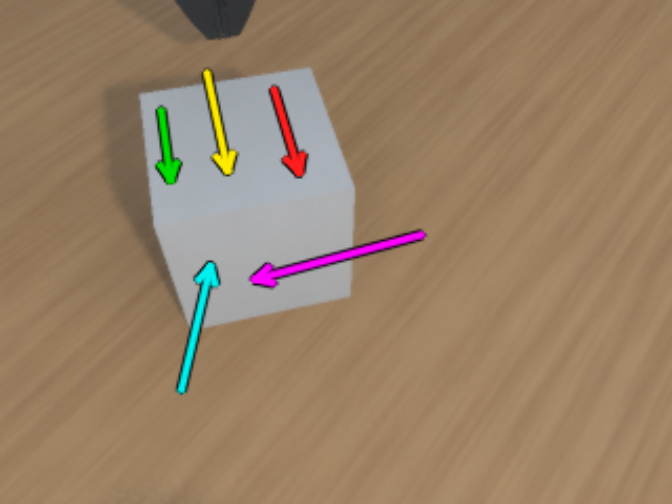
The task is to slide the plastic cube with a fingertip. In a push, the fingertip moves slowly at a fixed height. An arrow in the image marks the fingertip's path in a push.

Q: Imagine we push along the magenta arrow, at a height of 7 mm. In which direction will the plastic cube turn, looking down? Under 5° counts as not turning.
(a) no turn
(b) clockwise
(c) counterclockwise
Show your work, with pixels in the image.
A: The push goes from [421, 234] to [254, 279].
In the image, it goes mostly left.
The center of mass is at [250, 199]. Projected to the push's height, it's at [255, 237].
The push's line passes below the center of mass.
Pushing left, below the center of mass, turns it clockwise.
Answer: b
